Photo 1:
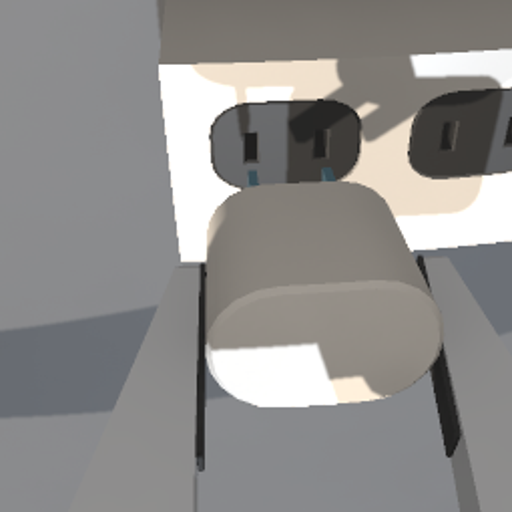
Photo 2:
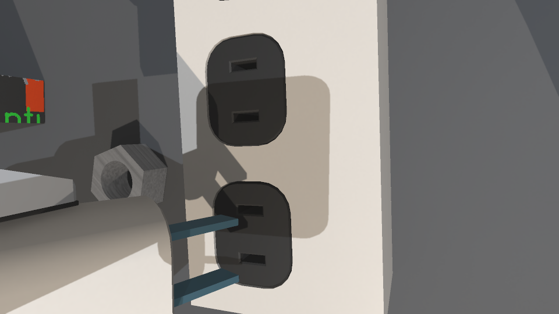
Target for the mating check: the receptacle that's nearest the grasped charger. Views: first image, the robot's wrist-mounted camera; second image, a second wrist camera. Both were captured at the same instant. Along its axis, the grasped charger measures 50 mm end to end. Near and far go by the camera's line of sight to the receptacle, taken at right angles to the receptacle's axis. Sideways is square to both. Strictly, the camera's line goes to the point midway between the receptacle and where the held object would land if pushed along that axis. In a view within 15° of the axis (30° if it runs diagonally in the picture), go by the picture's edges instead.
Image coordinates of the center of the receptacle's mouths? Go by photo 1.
(286, 147)
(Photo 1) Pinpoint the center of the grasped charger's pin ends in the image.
(289, 185)
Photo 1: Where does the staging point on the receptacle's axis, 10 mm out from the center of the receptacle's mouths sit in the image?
(289, 186)
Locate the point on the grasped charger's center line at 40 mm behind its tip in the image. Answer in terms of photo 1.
(317, 307)
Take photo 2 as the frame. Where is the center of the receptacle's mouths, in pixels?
(250, 234)
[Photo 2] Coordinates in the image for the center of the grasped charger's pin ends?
(230, 247)
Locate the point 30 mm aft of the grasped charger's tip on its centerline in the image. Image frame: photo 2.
(86, 289)
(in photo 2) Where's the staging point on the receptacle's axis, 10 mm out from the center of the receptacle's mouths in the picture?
(231, 247)
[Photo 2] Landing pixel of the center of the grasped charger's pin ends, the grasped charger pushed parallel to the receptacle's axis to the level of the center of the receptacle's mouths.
(250, 234)
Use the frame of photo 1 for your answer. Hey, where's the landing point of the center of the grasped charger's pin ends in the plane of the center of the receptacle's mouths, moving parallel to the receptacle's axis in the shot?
(286, 146)
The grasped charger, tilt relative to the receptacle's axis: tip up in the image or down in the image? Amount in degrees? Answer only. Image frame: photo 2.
down, 13.3°
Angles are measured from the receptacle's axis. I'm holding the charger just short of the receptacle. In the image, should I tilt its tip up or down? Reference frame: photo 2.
Up
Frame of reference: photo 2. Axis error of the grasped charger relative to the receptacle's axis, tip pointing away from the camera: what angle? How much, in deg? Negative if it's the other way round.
-17.8
